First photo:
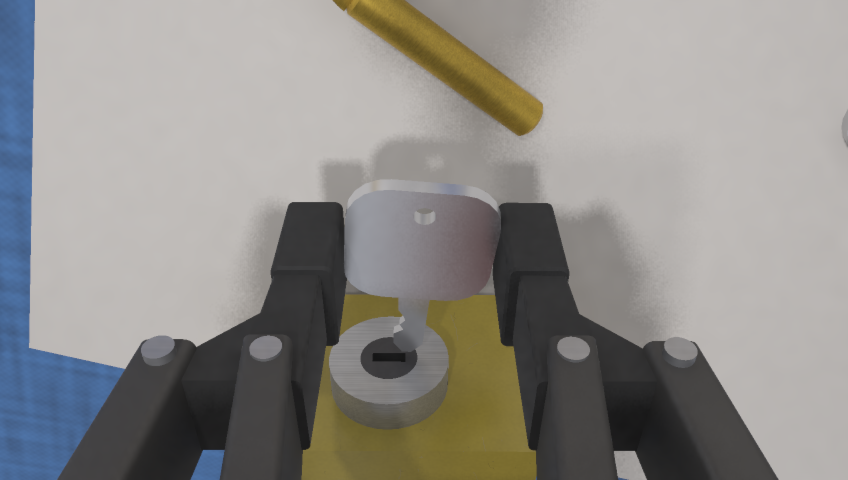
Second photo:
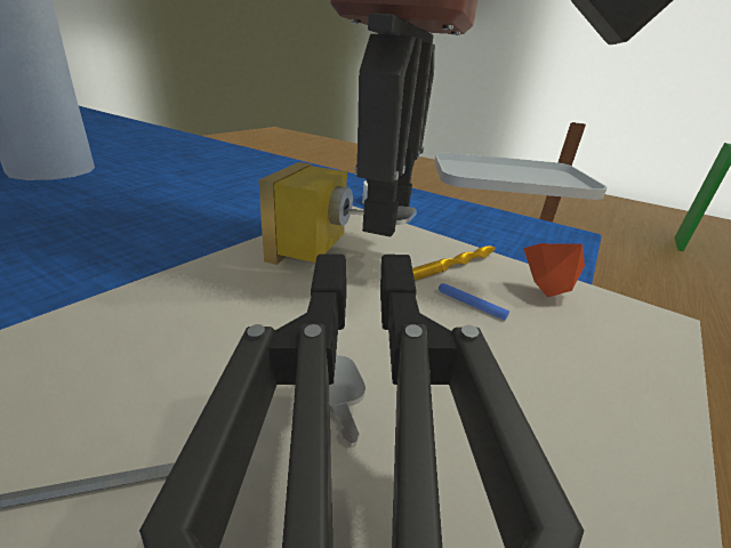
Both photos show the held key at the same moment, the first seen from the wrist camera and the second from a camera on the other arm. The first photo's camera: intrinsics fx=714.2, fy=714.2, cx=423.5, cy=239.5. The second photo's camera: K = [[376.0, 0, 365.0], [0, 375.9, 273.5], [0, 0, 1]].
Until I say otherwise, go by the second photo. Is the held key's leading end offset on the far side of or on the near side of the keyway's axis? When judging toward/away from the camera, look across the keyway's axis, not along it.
Near side

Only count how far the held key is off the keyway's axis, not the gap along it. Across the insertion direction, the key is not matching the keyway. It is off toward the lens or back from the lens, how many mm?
Toward the lens, 3 mm.

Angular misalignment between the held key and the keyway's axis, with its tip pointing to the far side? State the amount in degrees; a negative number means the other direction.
8

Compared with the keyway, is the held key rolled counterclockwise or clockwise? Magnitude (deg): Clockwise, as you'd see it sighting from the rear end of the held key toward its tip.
0 deg

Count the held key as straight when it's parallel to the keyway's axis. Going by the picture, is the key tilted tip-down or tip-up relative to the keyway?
tip-down

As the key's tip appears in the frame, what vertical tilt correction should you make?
Tip tilted up
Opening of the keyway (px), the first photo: (388, 357)
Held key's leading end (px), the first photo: (406, 348)
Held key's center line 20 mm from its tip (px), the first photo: (414, 287)
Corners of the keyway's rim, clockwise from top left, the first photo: (372, 353), (405, 353), (405, 361), (372, 361)
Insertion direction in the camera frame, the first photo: [-0.01, 0.80, 0.60]
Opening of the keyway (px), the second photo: (346, 207)
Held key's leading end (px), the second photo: (346, 211)
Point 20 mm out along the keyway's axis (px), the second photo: (374, 212)
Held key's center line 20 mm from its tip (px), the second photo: (374, 213)
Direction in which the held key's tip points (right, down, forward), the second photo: [-0.92, -0.13, 0.38]
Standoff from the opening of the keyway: 2 mm
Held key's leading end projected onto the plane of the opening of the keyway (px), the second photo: (344, 210)
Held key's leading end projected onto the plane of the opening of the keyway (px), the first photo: (406, 353)
